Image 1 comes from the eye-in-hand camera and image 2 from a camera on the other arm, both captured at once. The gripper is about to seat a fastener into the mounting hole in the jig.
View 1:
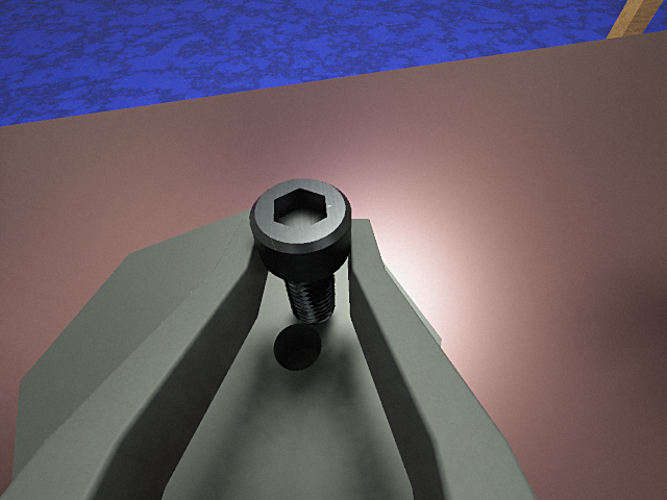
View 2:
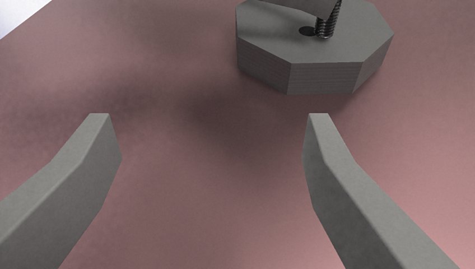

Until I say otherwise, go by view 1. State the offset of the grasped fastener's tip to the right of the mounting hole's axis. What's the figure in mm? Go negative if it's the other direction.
+9
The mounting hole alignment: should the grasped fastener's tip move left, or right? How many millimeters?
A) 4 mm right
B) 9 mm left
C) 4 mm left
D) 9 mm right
B
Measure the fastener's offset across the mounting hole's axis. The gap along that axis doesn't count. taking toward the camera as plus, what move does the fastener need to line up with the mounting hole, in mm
+11 mm
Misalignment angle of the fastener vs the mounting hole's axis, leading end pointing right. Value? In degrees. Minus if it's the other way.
-1.1
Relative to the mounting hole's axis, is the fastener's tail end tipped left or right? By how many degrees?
right, 1.1°
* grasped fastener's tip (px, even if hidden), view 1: (313, 305)
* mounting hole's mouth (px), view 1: (297, 346)
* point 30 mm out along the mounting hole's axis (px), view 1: (284, 305)
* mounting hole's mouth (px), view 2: (308, 31)
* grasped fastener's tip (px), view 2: (323, 33)
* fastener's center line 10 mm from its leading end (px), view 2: (326, 21)
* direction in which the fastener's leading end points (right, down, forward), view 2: [-0.01, 0.65, 0.76]
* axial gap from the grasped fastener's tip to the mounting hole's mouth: 4 mm
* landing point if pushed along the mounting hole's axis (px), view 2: (322, 37)
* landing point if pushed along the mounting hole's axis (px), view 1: (314, 310)
